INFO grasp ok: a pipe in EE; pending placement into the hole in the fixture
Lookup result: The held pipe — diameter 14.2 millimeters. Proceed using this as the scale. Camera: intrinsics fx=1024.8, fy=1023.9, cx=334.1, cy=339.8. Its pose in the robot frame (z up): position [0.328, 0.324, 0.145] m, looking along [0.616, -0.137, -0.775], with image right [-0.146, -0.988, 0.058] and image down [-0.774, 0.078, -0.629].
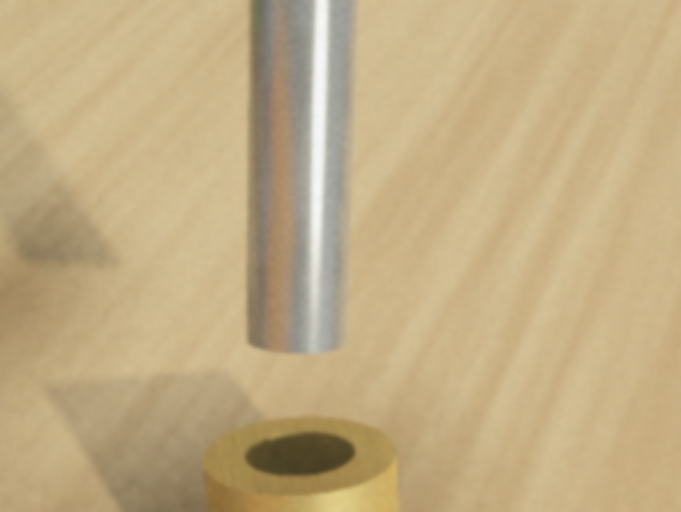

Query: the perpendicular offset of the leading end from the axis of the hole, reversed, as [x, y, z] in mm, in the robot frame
[-3.1, 0.6, 2.1]
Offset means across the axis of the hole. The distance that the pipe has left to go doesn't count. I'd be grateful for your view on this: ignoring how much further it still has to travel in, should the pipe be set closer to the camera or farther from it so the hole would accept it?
closer
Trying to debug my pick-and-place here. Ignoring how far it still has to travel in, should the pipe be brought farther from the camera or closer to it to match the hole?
Closer
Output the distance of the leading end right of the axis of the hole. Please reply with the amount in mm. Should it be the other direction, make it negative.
0.2
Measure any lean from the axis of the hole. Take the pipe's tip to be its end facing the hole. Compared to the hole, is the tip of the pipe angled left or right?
Left.
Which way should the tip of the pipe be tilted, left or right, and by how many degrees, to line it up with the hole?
Right, 4 degrees
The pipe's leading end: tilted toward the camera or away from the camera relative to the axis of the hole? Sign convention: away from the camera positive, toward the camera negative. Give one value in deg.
-3
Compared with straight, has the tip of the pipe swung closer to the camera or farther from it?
closer
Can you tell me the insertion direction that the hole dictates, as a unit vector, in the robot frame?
[-0.55, 0.00, -0.83]
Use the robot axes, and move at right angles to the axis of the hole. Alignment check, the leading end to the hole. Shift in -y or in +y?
+y
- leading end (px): (296, 340)
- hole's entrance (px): (300, 452)
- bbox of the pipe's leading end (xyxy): [245, 329, 347, 353]
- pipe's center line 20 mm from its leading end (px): (299, 197)
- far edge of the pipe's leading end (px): (295, 328)
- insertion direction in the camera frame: [0.03, 0.95, 0.30]
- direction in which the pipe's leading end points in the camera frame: [-0.03, 0.97, 0.24]
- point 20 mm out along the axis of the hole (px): (293, 316)
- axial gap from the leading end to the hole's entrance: 15.3 mm
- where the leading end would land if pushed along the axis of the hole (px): (301, 441)
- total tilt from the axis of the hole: 5°
